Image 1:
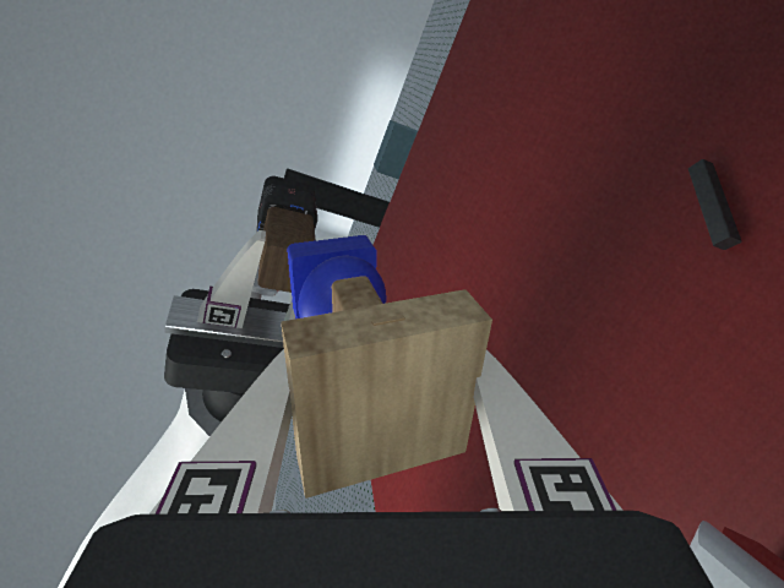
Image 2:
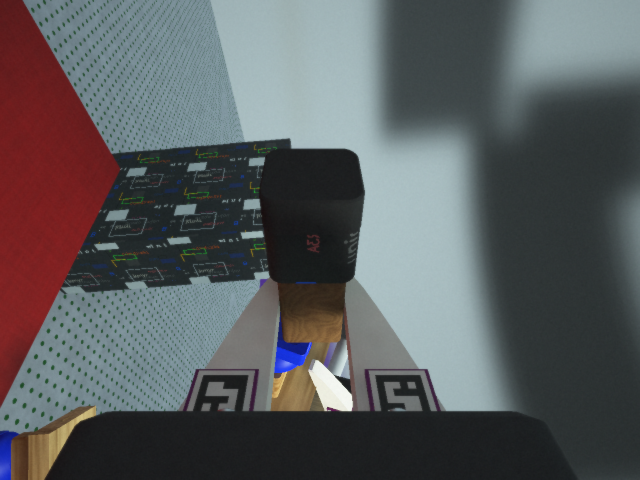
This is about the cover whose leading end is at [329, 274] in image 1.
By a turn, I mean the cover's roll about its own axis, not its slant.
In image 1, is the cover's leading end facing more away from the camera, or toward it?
Away
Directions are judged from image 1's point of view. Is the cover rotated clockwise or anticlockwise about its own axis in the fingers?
Clockwise
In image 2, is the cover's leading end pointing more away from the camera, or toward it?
Toward
